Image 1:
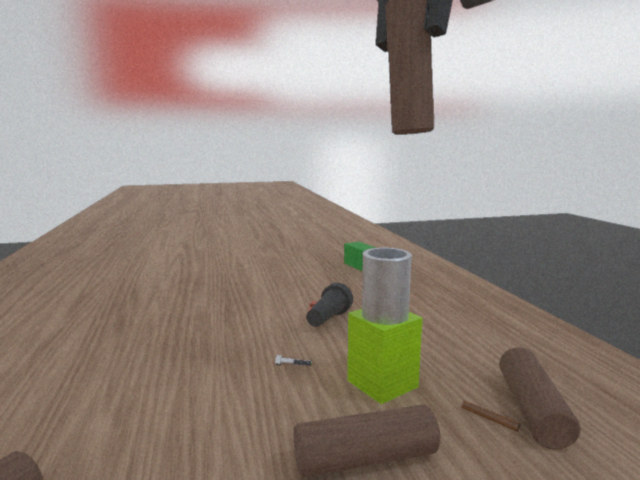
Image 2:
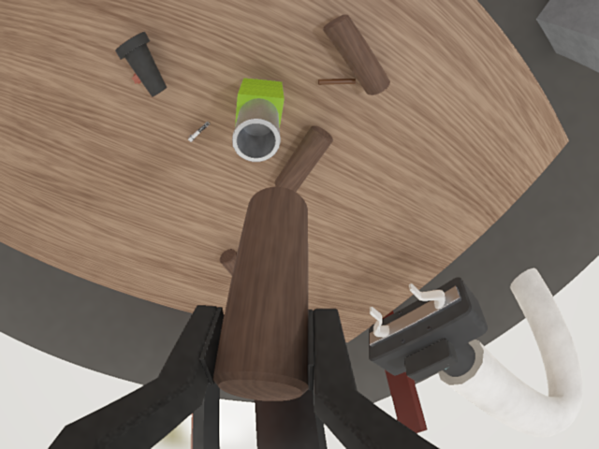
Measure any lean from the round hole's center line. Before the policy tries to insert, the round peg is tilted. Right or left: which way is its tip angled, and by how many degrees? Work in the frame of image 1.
Right, 5 degrees

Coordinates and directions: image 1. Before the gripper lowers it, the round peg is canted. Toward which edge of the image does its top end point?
Left

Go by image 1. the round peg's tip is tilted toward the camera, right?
yes

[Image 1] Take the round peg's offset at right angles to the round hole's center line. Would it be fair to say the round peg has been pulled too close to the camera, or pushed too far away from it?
pulled

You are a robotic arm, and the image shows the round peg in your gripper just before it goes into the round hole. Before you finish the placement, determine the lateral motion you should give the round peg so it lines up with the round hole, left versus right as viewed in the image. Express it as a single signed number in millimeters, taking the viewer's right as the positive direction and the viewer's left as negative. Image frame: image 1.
-11.9 mm

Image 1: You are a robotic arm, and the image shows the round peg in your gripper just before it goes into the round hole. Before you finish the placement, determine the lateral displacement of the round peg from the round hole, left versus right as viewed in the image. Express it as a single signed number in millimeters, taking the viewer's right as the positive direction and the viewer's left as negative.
+11.9 mm

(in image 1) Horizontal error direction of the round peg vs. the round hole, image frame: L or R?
R
